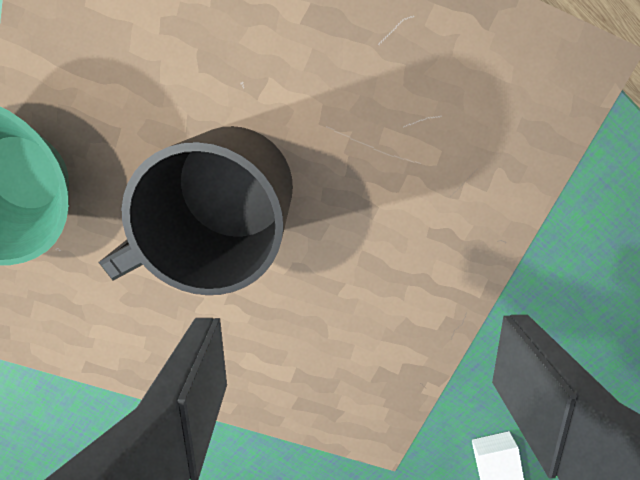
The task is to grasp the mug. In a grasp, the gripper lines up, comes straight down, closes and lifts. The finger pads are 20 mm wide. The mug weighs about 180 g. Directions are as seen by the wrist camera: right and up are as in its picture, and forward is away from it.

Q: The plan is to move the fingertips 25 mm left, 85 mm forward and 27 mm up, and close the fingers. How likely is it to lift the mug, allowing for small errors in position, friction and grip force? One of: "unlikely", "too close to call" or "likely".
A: unlikely
